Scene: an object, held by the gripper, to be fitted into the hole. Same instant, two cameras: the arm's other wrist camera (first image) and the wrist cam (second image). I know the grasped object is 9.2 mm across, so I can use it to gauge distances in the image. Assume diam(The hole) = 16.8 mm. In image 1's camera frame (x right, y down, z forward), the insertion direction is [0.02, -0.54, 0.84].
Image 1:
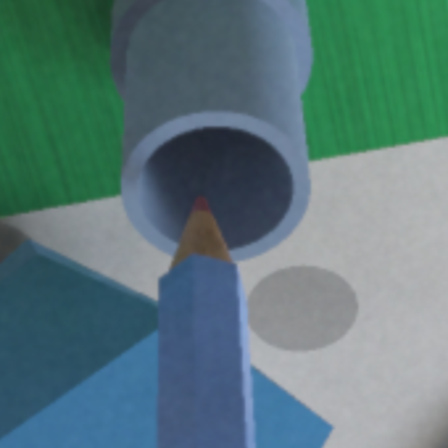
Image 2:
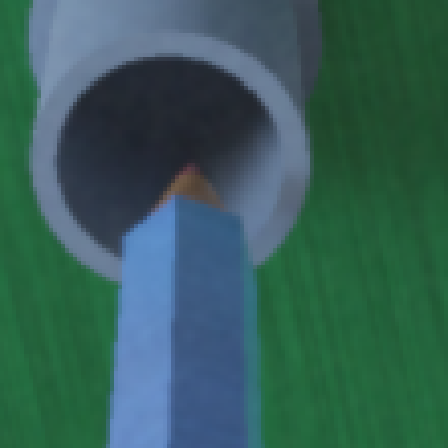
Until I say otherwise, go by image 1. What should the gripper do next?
It's lined up and straight, so guide it straight in.
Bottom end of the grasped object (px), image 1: (200, 199)
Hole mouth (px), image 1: (215, 190)
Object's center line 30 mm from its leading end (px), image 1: (205, 396)
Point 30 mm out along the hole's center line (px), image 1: (222, 383)
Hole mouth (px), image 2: (169, 163)
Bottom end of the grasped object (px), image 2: (191, 171)
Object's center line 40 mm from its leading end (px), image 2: (186, 444)
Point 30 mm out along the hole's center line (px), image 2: (161, 350)
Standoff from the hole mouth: 1.6 mm
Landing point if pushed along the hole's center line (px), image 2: (192, 162)
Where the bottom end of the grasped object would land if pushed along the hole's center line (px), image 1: (200, 190)
